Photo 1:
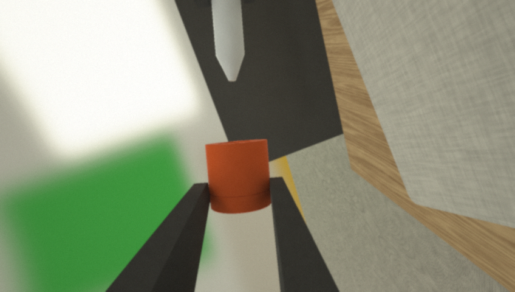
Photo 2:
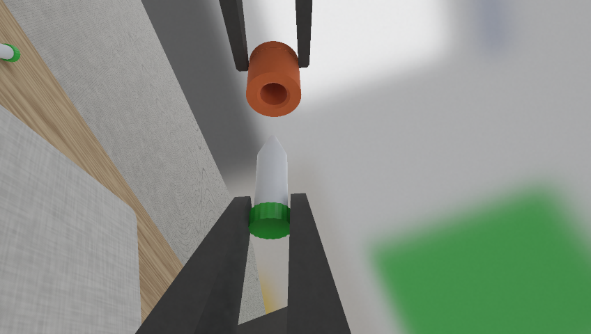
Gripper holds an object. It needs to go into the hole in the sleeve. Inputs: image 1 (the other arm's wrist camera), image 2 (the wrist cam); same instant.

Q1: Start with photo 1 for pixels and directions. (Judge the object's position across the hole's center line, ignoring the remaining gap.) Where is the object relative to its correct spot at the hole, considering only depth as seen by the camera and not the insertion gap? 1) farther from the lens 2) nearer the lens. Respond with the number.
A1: 1

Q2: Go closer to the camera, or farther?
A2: Closer.

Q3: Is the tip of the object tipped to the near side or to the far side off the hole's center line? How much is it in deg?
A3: 0°
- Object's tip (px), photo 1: (232,80)
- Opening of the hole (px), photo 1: (236,142)
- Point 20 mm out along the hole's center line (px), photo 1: (231,88)
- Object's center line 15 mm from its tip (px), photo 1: (229,40)
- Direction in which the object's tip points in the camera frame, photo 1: [0.07, 1.00, 0.06]
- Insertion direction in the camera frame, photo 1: [0.08, 1.00, 0.06]
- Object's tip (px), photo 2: (272,137)
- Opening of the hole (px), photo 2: (273,96)
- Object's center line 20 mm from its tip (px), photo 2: (271,179)
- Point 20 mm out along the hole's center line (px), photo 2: (273,129)
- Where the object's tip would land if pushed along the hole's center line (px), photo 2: (273,98)
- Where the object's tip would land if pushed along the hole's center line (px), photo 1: (237,141)
